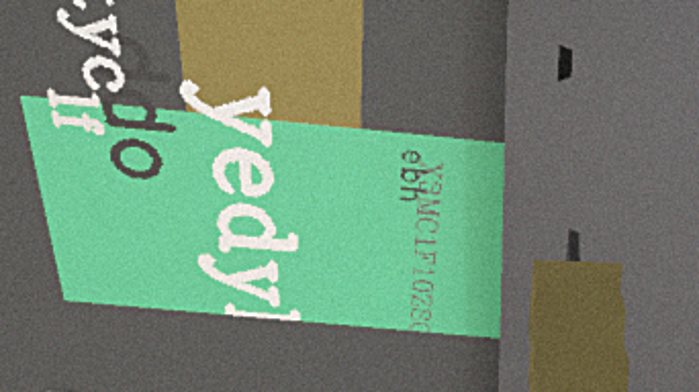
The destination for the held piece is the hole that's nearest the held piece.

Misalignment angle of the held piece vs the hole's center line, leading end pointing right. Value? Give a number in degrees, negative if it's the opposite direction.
0
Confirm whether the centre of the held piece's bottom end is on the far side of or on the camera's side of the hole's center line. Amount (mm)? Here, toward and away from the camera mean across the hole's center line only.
Camera's side, 1 mm
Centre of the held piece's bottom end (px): [572, 244]
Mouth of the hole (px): [565, 64]
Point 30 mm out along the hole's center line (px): [569, 169]
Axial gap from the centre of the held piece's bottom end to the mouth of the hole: 50 mm
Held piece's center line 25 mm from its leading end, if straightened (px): [577, 366]
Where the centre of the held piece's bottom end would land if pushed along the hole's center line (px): [565, 56]
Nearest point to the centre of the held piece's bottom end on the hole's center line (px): [572, 252]
